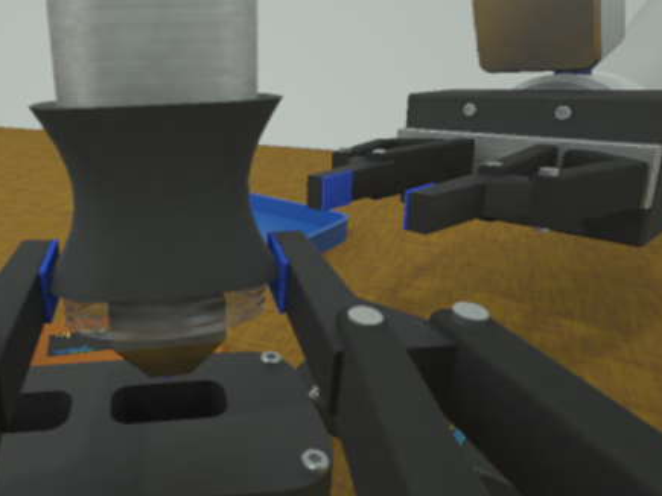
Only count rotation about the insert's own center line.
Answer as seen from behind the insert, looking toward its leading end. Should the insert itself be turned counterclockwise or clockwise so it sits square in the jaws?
Clockwise

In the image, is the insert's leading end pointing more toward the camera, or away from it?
Away
